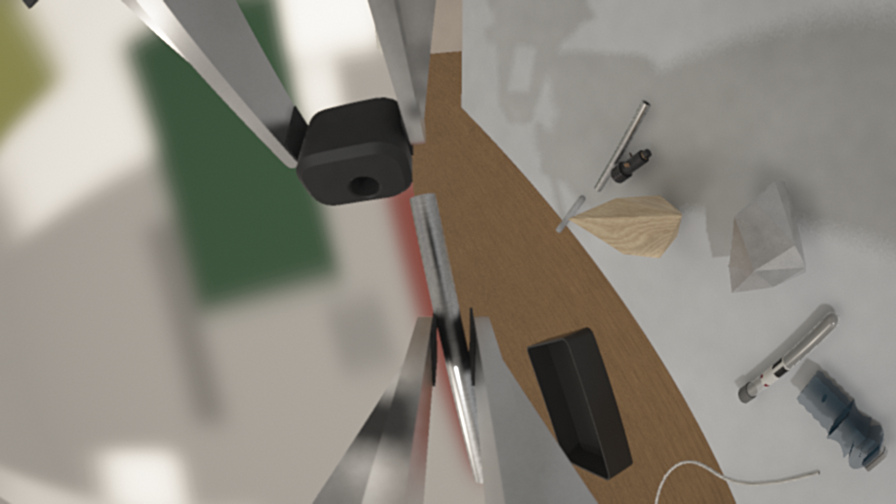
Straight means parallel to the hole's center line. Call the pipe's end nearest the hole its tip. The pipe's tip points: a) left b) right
a

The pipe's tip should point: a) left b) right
b

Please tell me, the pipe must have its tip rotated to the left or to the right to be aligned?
To the right.

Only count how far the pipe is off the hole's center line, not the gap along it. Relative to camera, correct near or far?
Far

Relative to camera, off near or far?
Near

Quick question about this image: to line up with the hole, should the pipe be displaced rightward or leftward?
It should be displaced leftward.

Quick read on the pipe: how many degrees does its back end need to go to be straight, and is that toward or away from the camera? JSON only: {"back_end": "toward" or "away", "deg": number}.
{"back_end": "toward", "deg": 27}

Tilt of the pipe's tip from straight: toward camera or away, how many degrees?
Toward, 27°
